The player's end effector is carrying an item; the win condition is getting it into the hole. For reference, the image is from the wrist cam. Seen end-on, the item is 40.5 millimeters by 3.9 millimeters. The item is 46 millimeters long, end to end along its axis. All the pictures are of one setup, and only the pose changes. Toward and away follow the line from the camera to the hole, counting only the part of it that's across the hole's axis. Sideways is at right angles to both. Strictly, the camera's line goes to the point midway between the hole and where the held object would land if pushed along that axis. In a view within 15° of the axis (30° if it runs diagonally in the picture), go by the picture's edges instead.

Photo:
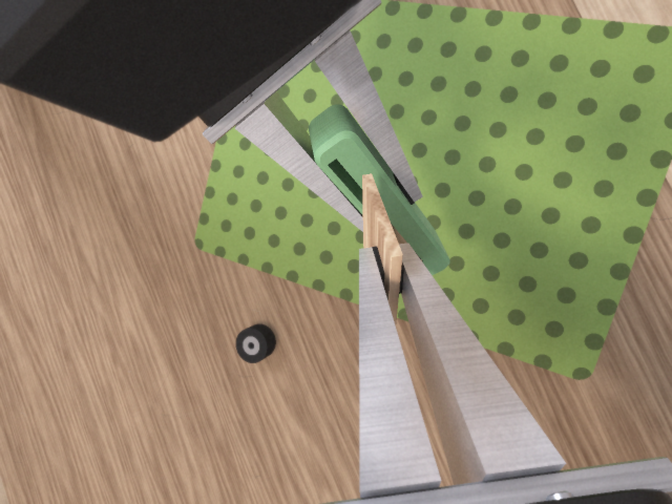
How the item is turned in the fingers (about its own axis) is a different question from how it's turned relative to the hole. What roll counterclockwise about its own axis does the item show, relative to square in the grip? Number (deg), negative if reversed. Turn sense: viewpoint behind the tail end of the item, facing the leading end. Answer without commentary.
0
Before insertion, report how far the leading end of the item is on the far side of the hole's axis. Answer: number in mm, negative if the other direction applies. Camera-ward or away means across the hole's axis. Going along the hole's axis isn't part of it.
4.0
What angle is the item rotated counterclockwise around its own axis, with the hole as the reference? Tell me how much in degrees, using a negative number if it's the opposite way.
-31
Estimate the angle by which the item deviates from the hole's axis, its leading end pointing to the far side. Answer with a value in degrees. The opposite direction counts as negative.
0
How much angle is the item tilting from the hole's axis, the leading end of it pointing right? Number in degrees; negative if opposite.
0
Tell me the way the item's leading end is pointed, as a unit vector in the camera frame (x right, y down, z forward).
[-0.15, -0.71, 0.69]

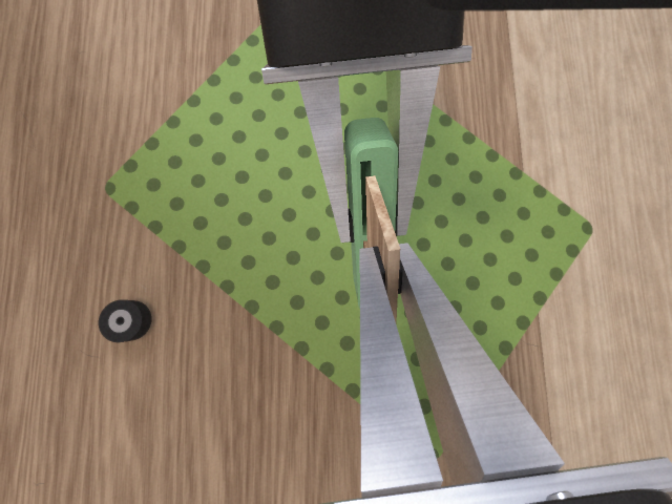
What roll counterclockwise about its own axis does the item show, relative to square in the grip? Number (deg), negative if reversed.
0
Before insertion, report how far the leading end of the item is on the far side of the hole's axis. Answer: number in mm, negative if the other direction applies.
0.0
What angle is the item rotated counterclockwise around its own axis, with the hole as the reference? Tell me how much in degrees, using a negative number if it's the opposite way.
0
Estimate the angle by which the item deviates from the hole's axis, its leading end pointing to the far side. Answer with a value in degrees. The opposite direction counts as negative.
0
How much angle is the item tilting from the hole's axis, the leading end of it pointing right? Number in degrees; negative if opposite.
0
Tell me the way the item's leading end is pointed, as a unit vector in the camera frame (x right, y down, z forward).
[-0.10, -0.66, 0.75]

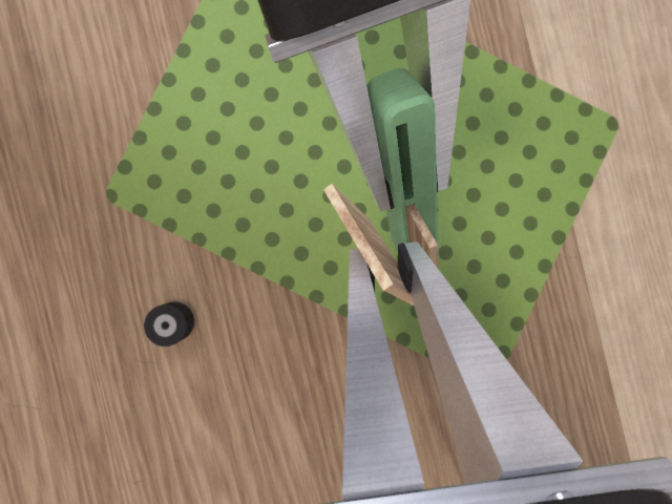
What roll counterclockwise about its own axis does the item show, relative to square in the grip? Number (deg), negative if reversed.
26
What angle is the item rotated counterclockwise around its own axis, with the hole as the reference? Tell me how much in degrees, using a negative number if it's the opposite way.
19
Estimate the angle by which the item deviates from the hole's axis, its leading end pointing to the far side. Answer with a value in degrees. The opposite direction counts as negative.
-15
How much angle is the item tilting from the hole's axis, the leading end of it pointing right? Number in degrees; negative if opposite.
-6
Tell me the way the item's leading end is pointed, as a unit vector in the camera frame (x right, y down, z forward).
[-0.43, -0.79, 0.44]

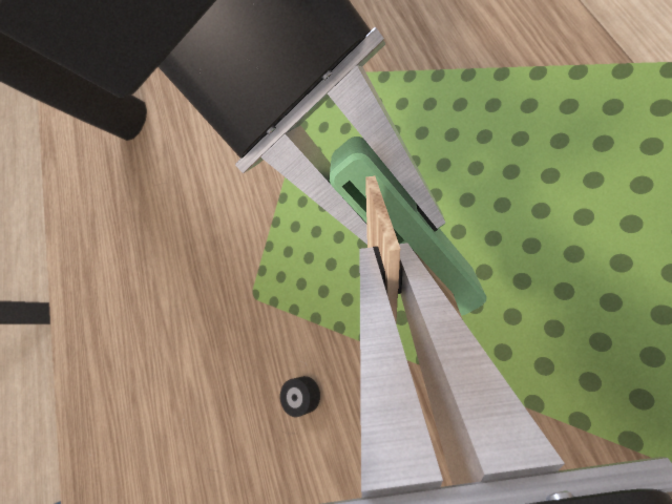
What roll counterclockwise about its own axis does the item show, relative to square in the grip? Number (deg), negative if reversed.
0
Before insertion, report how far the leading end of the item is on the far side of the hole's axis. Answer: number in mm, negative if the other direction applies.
-3.1
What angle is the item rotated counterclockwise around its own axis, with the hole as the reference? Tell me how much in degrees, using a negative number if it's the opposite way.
-37
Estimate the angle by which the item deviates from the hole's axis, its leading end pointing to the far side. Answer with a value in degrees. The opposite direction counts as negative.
-9
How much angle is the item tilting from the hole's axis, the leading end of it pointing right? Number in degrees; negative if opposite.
-5
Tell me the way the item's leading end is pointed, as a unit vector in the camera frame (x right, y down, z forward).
[-0.10, -0.66, 0.75]

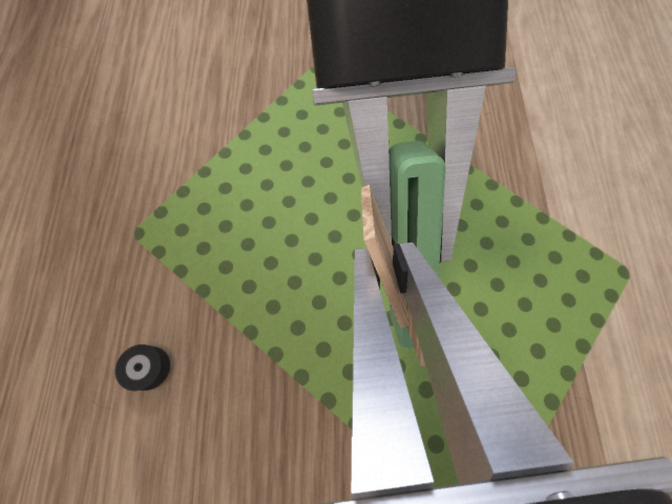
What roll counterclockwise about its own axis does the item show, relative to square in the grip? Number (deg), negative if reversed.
17
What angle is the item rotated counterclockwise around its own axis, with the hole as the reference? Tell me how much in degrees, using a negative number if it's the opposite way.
17
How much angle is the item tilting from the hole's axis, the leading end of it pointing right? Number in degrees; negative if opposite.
6
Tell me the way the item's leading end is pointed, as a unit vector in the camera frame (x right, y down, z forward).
[0.04, -0.52, 0.85]

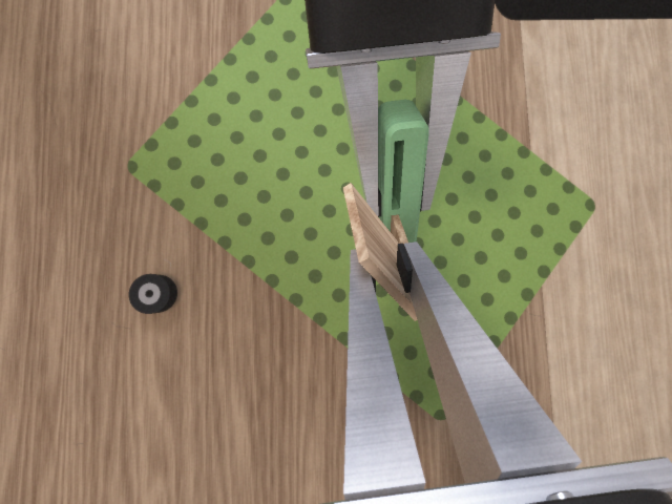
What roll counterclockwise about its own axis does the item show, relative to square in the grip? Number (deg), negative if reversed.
31
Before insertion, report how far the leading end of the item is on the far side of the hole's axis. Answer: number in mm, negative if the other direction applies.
-7.9
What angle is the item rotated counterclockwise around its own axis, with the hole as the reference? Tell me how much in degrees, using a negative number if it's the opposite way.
31
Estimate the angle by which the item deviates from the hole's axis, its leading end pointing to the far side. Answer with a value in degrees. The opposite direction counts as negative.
3
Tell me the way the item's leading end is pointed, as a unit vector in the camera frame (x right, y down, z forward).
[-0.10, -0.66, 0.75]

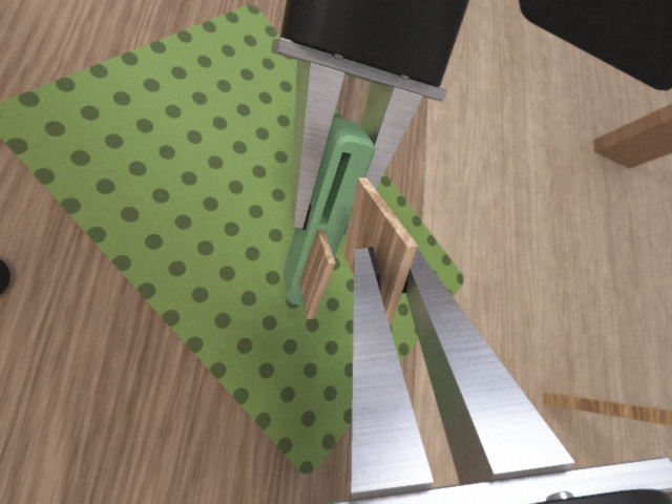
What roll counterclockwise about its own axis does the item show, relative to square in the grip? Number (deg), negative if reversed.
-12
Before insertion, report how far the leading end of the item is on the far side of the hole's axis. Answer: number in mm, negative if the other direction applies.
-1.5
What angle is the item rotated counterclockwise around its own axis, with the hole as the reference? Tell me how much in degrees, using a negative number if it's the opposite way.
10
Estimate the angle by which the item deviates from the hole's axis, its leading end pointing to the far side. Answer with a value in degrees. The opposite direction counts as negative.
-3
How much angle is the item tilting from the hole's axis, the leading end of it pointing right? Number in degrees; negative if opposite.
-4
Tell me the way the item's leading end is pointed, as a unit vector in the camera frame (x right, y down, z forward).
[-0.30, -0.62, 0.72]

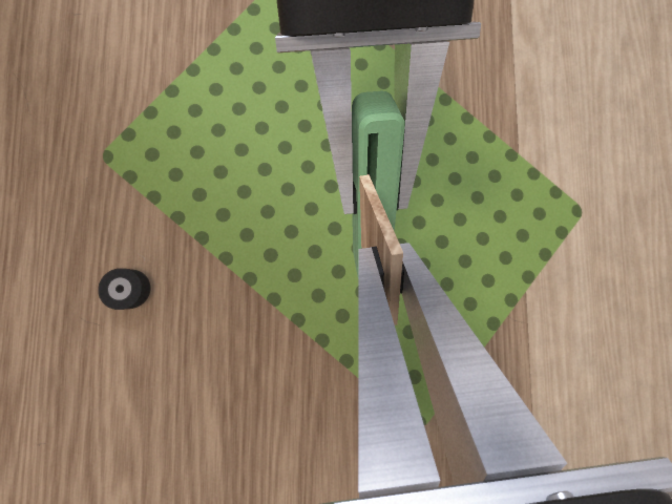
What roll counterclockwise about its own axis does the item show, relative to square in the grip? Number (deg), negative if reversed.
0
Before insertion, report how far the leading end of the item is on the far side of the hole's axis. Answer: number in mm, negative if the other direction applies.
1.9
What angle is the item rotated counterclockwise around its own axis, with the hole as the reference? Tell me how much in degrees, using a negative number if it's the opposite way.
2
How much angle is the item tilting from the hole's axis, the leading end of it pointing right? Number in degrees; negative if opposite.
-4
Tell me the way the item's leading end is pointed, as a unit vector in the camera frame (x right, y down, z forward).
[-0.18, -0.69, 0.70]
